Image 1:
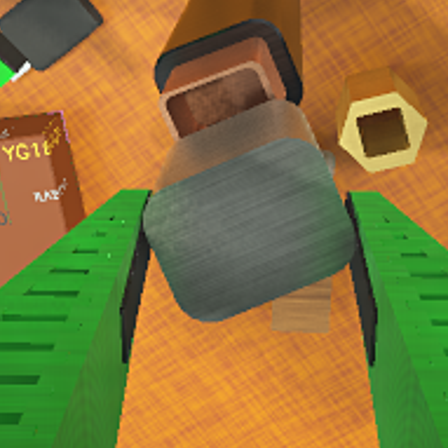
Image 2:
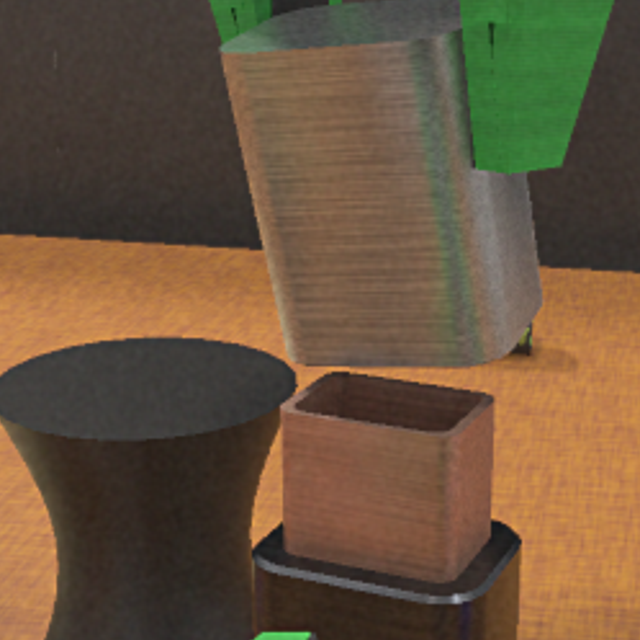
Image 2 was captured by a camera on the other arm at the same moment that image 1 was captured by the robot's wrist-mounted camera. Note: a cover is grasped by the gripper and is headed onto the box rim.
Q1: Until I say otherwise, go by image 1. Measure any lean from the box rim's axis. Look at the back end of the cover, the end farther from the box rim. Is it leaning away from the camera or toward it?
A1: Toward it

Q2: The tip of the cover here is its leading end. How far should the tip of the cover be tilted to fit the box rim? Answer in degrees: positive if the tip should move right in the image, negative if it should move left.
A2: +2°

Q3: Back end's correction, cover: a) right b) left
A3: b

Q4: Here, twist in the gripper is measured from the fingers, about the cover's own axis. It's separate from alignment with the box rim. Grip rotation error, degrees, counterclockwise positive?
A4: +24°

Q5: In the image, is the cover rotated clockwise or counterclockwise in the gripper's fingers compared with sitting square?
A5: counterclockwise

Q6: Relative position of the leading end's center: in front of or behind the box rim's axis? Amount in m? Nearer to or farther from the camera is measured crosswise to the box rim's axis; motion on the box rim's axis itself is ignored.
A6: 0.008 m behind

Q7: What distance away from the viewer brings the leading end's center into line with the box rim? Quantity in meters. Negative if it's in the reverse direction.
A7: -0.008
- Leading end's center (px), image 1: x=247, y=171
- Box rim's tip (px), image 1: x=221, y=112
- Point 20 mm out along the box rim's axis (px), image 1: x=210, y=158
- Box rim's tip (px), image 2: x=389, y=402
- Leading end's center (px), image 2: x=416, y=328
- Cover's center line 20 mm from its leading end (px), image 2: x=385, y=153
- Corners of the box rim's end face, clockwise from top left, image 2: x=273, y=410, x=331, y=369, x=500, y=394, x=454, y=439
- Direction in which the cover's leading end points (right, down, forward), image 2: [0.14, 0.88, 0.45]
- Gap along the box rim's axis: 0.005 m
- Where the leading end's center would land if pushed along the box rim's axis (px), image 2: x=415, y=371
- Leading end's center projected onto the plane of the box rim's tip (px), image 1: x=248, y=160

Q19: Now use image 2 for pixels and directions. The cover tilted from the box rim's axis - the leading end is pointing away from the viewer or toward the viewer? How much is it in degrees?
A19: 5° away

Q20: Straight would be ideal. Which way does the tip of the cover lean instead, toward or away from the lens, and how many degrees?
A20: Away from the lens, 5°

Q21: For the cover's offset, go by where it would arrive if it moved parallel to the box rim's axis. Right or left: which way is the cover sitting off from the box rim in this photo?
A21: right
